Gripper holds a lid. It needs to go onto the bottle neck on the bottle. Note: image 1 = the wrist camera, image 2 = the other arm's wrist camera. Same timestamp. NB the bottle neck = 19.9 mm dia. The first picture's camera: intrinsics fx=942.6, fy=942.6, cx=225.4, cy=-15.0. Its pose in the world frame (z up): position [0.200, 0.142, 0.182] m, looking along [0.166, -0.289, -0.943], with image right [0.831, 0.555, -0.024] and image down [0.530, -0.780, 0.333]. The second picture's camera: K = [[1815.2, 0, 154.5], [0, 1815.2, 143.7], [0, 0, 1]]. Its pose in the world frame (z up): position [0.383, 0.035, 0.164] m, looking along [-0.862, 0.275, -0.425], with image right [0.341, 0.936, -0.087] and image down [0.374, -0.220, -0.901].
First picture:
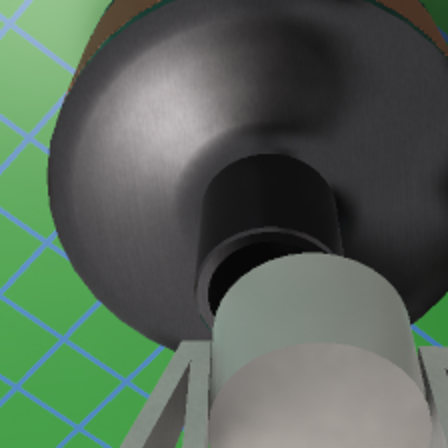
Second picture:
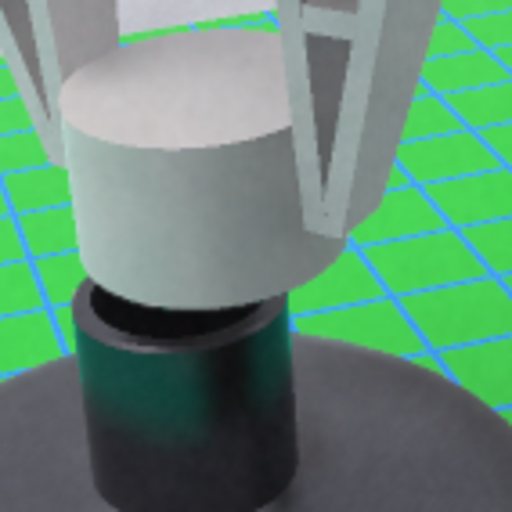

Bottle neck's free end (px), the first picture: [271, 295]
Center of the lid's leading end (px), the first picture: [311, 333]
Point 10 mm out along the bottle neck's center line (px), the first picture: [273, 350]
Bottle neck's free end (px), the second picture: [178, 291]
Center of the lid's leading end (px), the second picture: [214, 239]
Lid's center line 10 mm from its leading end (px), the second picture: [203, 138]
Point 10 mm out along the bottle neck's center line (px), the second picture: [169, 193]
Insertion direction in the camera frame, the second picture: [0.09, 0.90, 0.43]
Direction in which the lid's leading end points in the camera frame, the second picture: [0.10, 0.89, 0.44]
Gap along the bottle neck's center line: 6.7 mm
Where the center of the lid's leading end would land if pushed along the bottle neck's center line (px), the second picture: [219, 305]
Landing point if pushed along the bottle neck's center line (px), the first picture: [308, 297]
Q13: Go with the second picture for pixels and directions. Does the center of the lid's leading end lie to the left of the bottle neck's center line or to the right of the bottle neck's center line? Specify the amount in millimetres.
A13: 3.6 mm right
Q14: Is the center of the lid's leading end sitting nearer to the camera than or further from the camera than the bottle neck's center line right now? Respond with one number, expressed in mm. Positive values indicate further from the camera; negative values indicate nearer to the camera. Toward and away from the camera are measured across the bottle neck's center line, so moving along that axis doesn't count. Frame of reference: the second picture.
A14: -3.1
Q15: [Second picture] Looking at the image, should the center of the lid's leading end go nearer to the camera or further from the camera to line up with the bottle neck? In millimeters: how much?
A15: 3.1 mm further
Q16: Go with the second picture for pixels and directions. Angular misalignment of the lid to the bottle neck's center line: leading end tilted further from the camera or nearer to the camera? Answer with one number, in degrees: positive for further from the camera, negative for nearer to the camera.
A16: 1
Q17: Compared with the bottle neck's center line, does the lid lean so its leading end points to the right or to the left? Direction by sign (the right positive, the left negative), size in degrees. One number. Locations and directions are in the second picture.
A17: 1
